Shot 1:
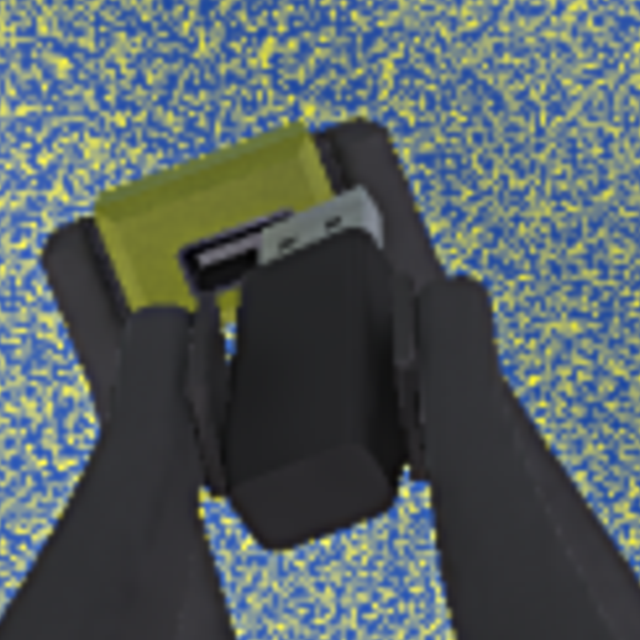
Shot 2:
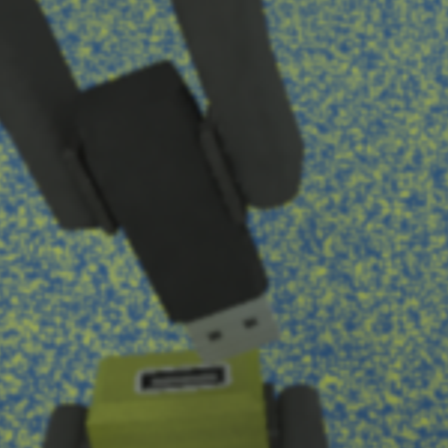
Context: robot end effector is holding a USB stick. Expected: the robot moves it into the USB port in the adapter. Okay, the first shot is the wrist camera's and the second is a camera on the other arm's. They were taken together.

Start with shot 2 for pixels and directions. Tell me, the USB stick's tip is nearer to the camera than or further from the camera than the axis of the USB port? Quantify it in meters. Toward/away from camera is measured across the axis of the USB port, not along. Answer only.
0.000 m
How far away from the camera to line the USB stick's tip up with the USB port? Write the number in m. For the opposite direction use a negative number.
0.000
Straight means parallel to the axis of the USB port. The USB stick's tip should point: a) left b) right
a
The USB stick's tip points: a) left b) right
b
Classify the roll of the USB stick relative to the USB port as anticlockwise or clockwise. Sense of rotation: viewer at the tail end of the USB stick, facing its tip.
Anticlockwise
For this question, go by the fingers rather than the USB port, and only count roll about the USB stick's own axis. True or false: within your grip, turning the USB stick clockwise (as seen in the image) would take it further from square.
False
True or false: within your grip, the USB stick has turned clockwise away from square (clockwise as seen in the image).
False
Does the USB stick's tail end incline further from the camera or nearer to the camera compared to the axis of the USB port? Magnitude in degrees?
17° nearer
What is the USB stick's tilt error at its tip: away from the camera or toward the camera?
The tip is off by 17° away from the camera.
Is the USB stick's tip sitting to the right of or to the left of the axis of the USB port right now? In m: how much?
0.009 m right
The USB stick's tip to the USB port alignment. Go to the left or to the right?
Left
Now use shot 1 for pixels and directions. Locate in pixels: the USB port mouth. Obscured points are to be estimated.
(244, 254)
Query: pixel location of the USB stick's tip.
(321, 223)
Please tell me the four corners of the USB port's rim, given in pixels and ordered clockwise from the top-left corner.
(181, 252), (290, 212), (307, 255), (198, 295)
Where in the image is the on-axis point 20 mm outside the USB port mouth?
(249, 288)
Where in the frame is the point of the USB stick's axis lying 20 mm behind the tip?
(318, 324)
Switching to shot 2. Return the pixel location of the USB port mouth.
(183, 378)
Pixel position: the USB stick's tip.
(240, 342)
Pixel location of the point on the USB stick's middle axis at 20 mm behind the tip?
(197, 251)
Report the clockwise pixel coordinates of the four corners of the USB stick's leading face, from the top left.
(199, 345), (276, 317), (283, 339), (204, 367)
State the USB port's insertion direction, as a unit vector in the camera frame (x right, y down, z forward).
[0.11, 0.97, 0.20]
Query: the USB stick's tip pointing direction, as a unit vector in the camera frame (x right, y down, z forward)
[0.30, 0.82, 0.49]
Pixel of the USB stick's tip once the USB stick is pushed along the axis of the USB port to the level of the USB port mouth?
(244, 369)
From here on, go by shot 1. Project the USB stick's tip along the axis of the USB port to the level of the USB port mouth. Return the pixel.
(318, 216)
